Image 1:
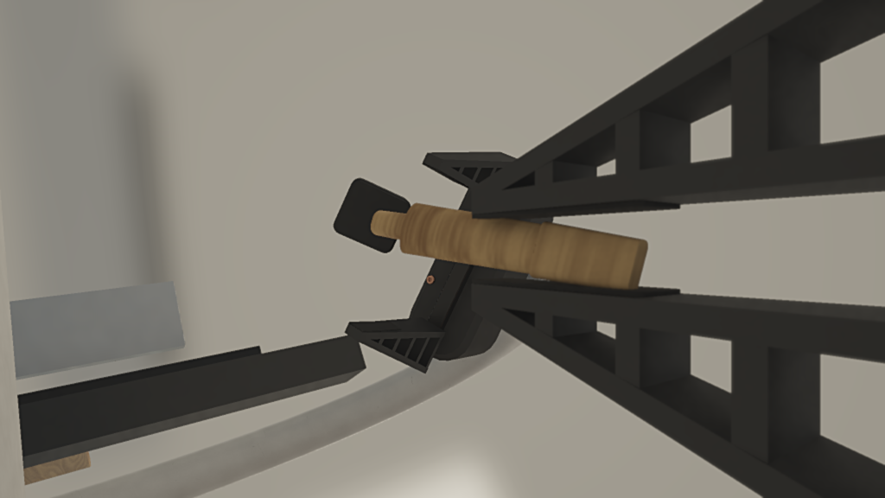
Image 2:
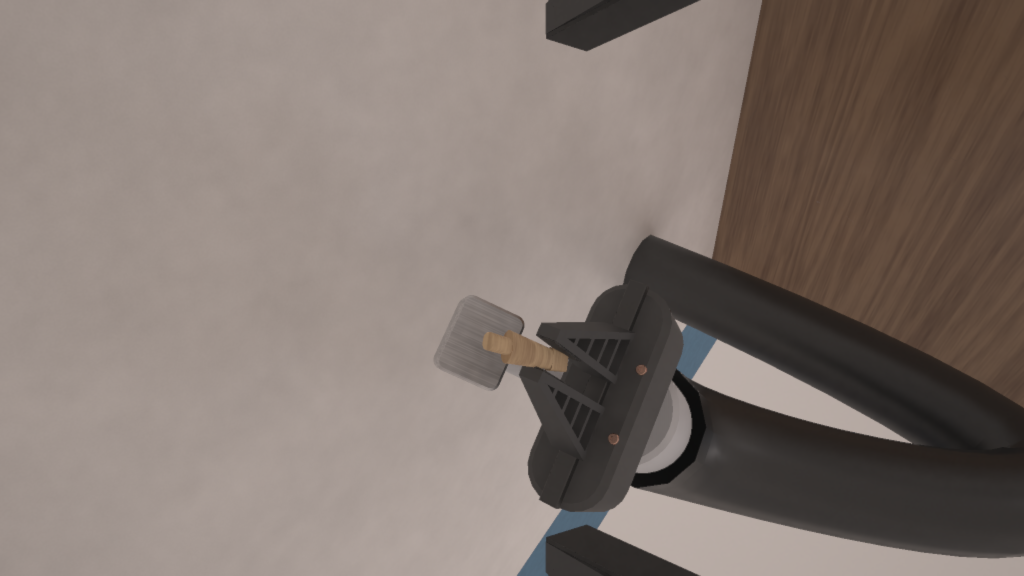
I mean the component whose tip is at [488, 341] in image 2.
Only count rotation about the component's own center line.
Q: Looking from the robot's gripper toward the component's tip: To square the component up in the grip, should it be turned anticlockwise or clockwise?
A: anticlockwise
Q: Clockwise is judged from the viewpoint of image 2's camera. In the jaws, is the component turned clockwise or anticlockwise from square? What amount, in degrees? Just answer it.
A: 14° anticlockwise
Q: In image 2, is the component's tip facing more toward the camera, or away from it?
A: toward
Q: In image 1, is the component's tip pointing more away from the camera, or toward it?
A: away
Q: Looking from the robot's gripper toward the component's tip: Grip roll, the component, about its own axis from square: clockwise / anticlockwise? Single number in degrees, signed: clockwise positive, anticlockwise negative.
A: 14
